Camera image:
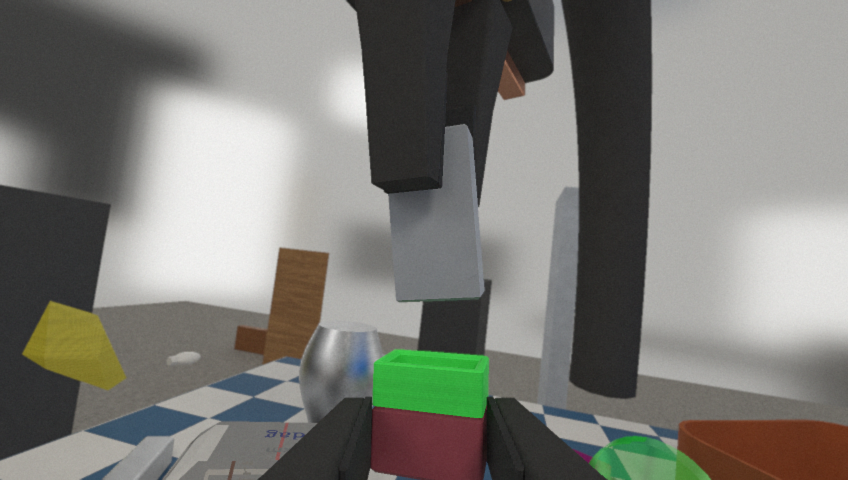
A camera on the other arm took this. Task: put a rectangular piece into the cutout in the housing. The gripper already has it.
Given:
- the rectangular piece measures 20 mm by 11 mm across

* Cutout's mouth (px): [433, 358]
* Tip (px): [441, 297]
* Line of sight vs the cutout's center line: 78 degrees
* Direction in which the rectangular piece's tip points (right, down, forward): [0.08, 1.00, -0.02]
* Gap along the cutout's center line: 14.2 mm
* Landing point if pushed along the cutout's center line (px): [440, 356]
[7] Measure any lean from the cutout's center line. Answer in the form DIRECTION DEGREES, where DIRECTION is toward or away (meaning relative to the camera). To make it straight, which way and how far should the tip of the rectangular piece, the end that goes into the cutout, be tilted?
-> toward 4
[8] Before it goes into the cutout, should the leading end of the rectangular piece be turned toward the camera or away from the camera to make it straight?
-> toward
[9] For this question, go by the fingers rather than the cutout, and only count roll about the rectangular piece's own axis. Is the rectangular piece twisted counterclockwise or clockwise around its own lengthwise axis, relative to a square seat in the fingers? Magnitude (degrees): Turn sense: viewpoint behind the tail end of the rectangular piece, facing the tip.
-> 16 degrees counterclockwise
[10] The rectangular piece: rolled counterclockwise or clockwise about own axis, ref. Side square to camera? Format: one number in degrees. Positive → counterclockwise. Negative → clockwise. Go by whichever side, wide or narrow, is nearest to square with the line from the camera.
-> -12
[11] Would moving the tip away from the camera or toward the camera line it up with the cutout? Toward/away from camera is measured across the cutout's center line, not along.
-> Toward
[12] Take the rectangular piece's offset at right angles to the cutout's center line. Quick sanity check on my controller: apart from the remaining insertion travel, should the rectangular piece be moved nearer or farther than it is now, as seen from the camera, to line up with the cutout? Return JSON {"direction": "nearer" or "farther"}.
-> {"direction": "nearer"}
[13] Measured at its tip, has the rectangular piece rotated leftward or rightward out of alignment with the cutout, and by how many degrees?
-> Rightward, 5°
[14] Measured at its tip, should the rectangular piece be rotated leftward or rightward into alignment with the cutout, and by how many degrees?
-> Leftward, 5°
